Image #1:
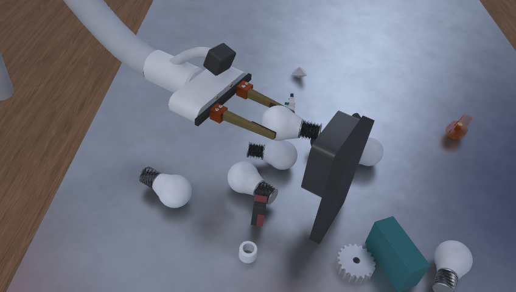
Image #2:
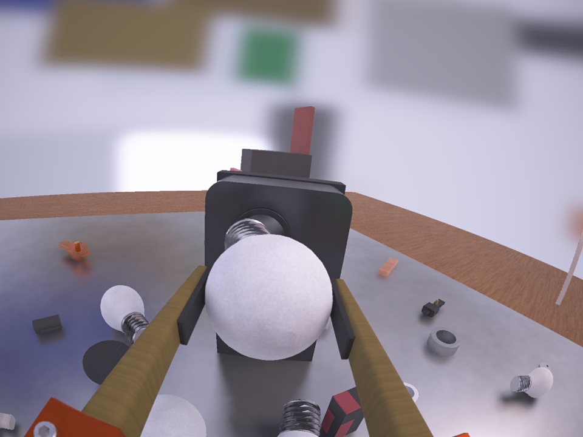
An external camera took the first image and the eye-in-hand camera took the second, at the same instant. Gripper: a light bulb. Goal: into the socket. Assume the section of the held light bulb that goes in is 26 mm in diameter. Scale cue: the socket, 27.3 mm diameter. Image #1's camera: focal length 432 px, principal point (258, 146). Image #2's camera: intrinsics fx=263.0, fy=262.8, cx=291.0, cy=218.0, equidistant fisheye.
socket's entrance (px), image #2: (261, 237)
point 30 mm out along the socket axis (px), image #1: (301, 129)
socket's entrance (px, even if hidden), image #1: (322, 138)
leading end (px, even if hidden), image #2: (247, 240)
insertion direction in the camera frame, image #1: [0.85, 0.42, -0.31]
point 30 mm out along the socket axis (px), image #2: (255, 259)
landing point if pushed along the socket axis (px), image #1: (325, 135)
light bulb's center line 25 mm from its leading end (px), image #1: (301, 128)
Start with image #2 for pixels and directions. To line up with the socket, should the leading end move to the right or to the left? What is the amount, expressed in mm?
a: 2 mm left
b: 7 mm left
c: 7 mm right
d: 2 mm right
c
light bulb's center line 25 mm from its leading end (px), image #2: (254, 260)
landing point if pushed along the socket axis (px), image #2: (248, 235)
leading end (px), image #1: (320, 133)
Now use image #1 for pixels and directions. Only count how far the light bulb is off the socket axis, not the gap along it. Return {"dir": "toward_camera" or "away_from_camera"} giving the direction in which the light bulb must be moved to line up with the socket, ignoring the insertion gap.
{"dir": "toward_camera"}
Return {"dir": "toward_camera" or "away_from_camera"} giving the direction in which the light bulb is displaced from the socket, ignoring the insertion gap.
{"dir": "away_from_camera"}
